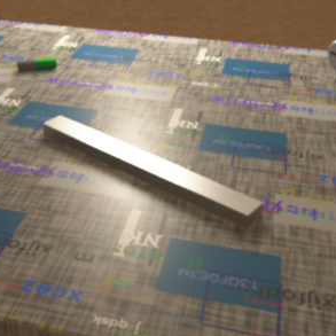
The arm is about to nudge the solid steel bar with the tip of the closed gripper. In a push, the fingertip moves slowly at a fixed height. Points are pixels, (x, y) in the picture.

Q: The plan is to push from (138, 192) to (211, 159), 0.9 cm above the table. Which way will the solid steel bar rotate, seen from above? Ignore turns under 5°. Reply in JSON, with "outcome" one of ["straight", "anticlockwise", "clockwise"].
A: {"outcome": "anticlockwise"}
